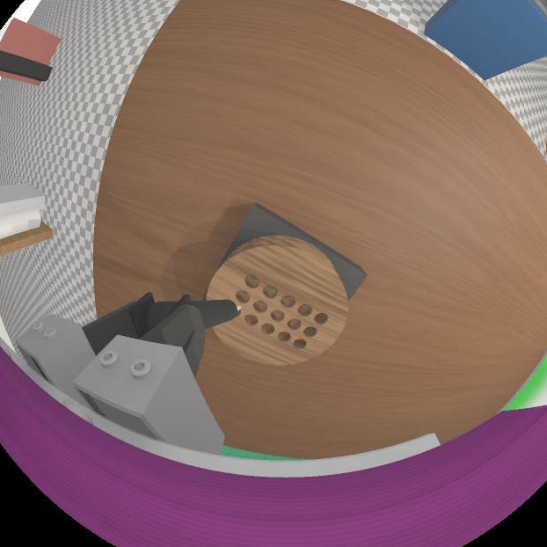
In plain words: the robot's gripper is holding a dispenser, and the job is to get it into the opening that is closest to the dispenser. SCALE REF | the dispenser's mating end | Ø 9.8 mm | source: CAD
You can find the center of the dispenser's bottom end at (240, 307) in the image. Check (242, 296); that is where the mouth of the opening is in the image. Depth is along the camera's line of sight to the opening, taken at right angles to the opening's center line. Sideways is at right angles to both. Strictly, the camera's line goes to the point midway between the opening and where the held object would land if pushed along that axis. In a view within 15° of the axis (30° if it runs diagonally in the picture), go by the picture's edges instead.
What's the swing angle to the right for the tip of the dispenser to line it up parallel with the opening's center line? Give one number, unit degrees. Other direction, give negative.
-12

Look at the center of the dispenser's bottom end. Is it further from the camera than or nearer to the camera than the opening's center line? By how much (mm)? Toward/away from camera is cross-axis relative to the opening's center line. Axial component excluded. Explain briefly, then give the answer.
Tip at (240, 307), opening at (242, 296)
Gap along the axis ≈ 11.9 mm
Pushed straight in, it lands at (242, 300)
Its miss has a component of 2.9 px further from the camera
Scale that way ≈ 0.96 px/mm
Offset = 2.9 / 0.96 = 3.0 mm
=> 3.0 mm further

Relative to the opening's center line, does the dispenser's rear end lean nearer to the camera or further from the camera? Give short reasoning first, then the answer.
Tip at (240, 307)
50 mm back along its center line: (220, 311)
If it were straight, that would be at (225, 346)
The difference has a component of 24.6 px nearer to the camera
At about 1.17 px/mm, that's 24.6 / 1.17 = 21.0 mm
Its rear end leans asin(21.0 / 50) = 25° that way, so its tip points further from the camera
=> Nearer
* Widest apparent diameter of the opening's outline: 15 px
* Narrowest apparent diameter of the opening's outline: 13 px
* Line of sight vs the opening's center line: 31°
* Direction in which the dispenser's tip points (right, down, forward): [0.03, 0.25, 0.97]
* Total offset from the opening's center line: 3.4 mm
